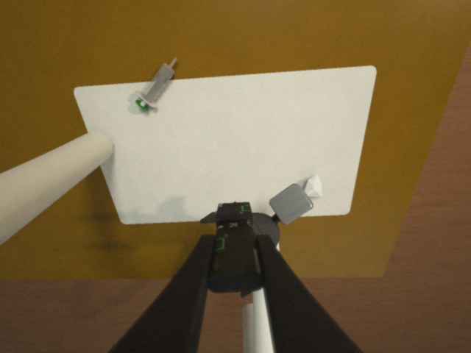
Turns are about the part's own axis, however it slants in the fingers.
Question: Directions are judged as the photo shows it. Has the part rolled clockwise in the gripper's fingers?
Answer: No
